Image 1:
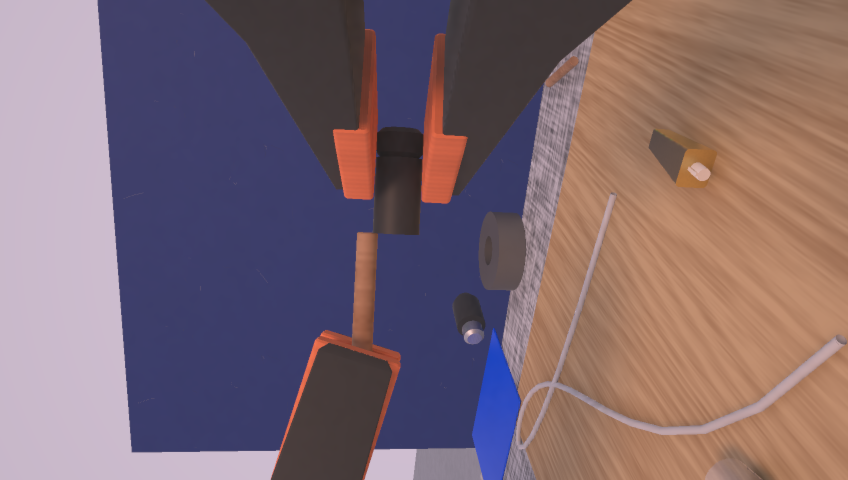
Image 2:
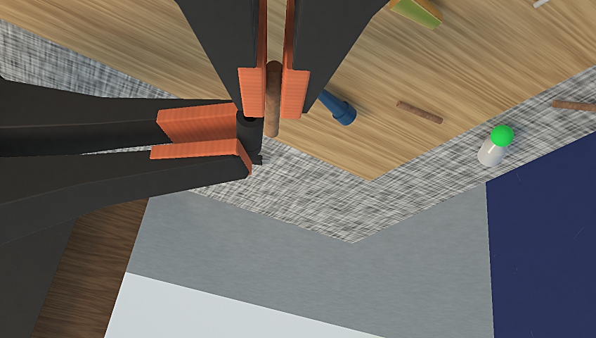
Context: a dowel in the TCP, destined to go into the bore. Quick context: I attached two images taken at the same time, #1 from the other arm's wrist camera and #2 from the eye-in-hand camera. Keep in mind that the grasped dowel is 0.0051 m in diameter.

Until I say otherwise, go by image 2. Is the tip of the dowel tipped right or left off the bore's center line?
Right
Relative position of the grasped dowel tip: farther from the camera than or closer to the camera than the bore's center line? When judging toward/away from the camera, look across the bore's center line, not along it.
Closer
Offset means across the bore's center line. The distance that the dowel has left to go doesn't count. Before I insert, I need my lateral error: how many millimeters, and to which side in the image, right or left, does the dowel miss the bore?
8.6 mm, right
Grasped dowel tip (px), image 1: [367, 232]
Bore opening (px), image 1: [395, 233]
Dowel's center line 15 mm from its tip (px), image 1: [364, 294]
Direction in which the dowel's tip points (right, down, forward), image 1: [0.05, -1.00, 0.01]
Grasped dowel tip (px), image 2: [271, 132]
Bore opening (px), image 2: [250, 115]
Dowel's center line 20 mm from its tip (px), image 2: [273, 101]
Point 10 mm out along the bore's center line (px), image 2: [251, 100]
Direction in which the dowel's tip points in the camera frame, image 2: [-0.07, 0.46, 0.88]
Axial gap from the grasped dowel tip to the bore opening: 0.3 mm
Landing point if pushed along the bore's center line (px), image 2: [271, 132]
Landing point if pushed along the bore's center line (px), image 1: [367, 231]
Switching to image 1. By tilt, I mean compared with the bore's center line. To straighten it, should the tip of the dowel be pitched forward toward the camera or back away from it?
The tip should be pitched forward toward the camera.
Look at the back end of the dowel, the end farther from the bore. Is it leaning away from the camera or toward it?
Toward it
